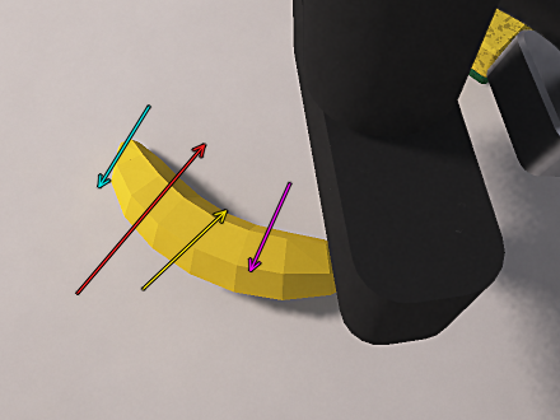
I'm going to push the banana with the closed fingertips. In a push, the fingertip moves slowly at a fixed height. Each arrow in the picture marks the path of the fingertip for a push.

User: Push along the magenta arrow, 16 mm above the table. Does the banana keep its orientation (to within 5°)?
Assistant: No
